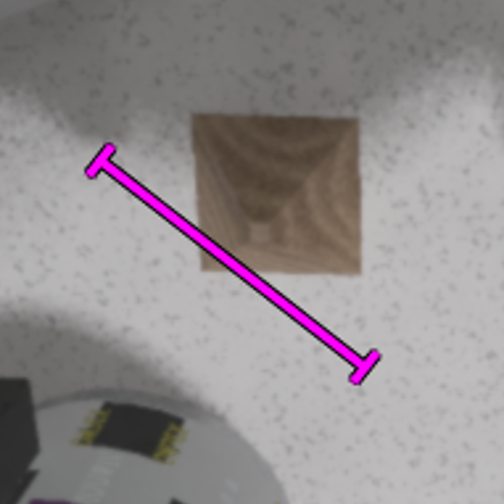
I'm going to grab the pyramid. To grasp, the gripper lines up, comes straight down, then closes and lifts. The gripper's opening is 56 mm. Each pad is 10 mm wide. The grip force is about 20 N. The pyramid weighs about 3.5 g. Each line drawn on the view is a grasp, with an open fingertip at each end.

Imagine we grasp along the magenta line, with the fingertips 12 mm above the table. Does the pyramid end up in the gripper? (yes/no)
no
